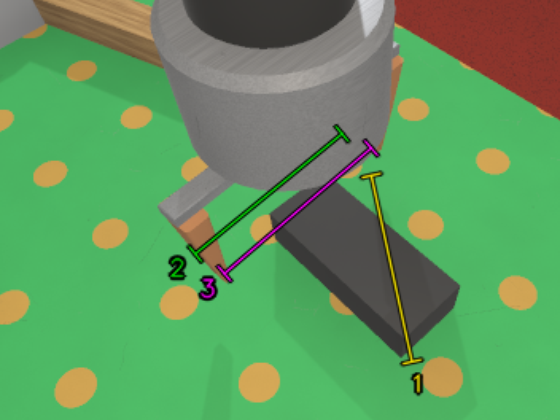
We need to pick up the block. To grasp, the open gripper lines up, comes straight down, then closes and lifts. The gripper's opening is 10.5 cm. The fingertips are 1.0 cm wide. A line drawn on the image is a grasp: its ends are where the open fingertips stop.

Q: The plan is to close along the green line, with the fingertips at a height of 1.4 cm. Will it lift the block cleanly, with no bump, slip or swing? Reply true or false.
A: false
